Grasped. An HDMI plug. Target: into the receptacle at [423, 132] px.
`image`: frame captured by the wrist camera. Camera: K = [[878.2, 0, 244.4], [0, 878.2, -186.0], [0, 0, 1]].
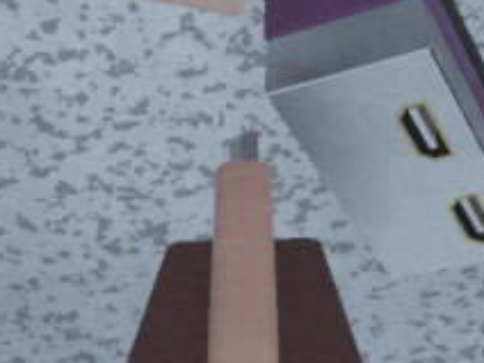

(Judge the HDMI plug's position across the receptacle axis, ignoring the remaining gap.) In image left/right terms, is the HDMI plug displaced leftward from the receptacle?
Yes

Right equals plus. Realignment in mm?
30 mm

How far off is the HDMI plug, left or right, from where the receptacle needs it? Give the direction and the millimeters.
30 mm left

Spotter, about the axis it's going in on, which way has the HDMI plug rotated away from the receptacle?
Clockwise

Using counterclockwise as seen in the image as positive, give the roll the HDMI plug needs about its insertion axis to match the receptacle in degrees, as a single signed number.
24

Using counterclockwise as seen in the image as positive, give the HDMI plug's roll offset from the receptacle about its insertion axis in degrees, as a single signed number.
-24

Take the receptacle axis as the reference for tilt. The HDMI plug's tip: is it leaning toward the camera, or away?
away

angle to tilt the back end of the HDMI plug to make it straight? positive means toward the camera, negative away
-13°

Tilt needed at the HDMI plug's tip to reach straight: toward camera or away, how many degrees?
Toward, 13°

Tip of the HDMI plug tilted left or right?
Left

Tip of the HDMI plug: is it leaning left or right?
Left.

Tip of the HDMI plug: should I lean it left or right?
Right.

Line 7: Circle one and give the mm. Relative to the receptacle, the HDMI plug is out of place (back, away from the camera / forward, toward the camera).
Forward, toward the camera, 8 mm

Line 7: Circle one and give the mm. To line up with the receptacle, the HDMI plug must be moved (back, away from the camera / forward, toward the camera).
Back, away from the camera, 8 mm
